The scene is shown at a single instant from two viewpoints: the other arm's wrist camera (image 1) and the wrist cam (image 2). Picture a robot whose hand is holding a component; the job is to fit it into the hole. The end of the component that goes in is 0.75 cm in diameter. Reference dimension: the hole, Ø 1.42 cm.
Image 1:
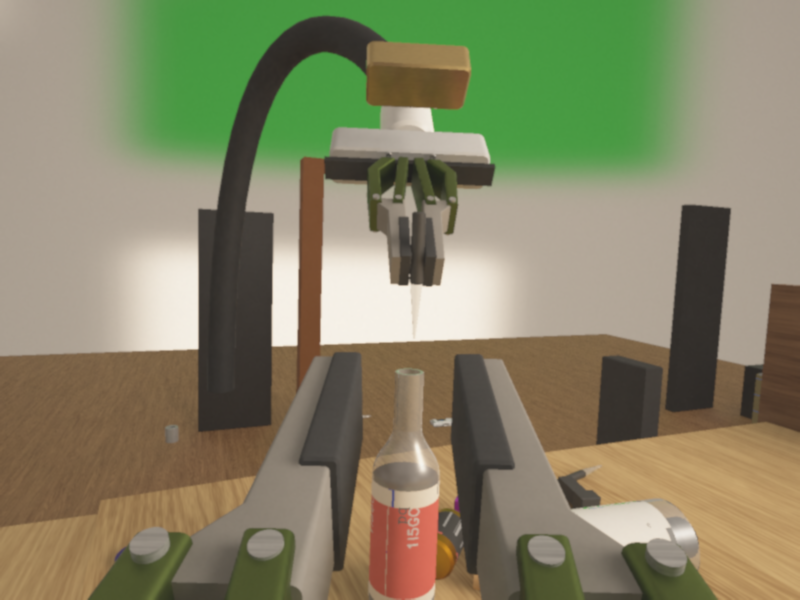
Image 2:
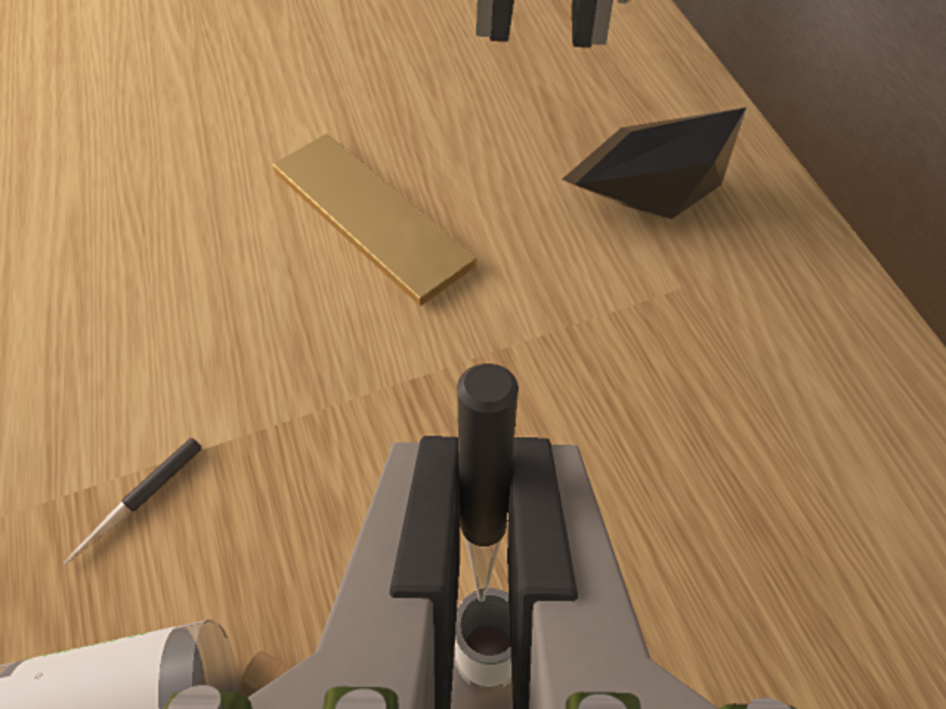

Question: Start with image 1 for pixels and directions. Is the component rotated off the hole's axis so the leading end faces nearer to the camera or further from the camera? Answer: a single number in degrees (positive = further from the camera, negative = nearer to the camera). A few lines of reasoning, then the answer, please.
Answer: If it were straight, the component would be seen about 80° from end-on
It's seen about 73° from end-on
Its top leans 80 - 73 = 7° nearer to the camera, so its leading end points further from the camera
=> 7
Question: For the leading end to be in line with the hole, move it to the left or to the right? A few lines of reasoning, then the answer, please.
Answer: Leading end at (414, 338), hole at (409, 371)
Gap along the axis ≈ 21.6 mm
Pushed straight in, it lands at (412, 372)
Its miss has a component of 3.3 px to the right
Scale that way ≈ 1.58 px/mm
Offset = 3.3 / 1.58 = 2.1 mm
=> Left
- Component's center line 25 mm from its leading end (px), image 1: (415, 299)
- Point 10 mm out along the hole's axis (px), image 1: (410, 356)
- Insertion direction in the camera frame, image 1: [-0.03, 1.00, 0.09]
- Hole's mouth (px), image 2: (489, 624)
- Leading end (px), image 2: (481, 598)
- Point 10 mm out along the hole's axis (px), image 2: (490, 615)
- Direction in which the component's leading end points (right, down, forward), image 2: [0.00, 0.63, 0.77]
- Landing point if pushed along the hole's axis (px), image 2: (481, 620)
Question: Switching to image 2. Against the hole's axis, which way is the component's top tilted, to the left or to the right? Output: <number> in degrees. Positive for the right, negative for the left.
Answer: 1
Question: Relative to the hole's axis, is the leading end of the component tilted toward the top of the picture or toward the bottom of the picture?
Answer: Down
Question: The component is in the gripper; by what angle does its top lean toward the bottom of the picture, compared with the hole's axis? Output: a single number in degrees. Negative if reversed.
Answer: -7
